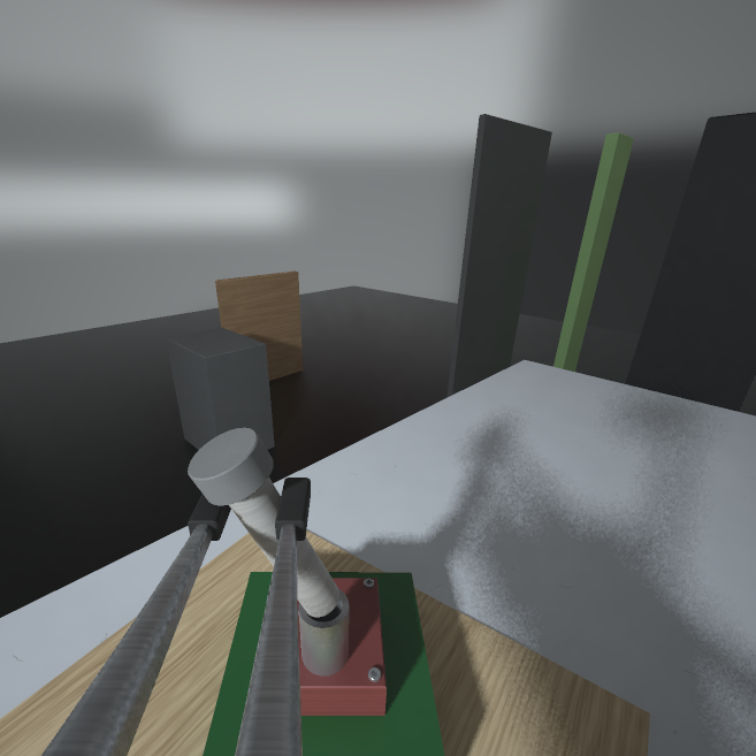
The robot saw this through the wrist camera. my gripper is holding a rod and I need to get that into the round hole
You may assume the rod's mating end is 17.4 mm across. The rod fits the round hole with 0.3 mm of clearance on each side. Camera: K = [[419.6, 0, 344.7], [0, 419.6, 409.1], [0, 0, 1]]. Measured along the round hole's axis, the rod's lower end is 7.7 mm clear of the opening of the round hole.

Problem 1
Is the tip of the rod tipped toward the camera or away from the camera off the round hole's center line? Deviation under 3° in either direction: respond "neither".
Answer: Away

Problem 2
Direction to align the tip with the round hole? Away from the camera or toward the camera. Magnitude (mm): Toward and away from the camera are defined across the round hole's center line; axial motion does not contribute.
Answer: 3.9 mm away

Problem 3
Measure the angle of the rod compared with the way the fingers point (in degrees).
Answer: 83

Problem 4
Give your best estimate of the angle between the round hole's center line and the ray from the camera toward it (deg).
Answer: 39

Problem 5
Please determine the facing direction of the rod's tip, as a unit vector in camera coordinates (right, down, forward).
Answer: [0.35, 0.79, 0.51]

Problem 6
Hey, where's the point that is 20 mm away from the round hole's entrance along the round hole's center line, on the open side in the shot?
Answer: (322, 574)

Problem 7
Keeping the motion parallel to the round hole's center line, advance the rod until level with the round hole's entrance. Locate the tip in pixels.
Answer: (323, 612)

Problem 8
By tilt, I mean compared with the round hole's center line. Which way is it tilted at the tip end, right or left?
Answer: right

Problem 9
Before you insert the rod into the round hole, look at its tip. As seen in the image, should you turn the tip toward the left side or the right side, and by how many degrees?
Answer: The left side, 21 degrees

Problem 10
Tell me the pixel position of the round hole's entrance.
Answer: (323, 605)

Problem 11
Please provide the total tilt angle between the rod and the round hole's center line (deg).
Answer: 22
